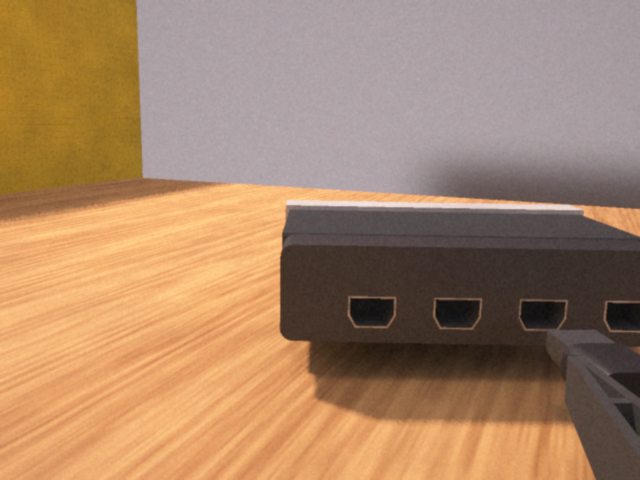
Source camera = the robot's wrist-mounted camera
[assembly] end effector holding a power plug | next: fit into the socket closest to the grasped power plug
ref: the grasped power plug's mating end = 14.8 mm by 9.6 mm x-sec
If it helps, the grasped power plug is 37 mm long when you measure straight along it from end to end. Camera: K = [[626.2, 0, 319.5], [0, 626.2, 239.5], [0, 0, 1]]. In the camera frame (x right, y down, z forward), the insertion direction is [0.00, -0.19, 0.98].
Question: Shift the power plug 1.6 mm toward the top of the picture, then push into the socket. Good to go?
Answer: No. Tilt the power plug's rear end 2° toward the bottom of the picture, pivoting on its tip. Then make that move, and push it straight in.

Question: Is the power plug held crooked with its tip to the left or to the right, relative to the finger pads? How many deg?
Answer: 2° left
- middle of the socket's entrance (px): (542, 315)
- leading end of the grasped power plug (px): (569, 344)
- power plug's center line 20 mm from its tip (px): (600, 368)
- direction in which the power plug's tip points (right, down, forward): [-0.03, -0.15, 0.99]
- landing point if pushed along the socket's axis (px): (541, 319)
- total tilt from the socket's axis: 3°
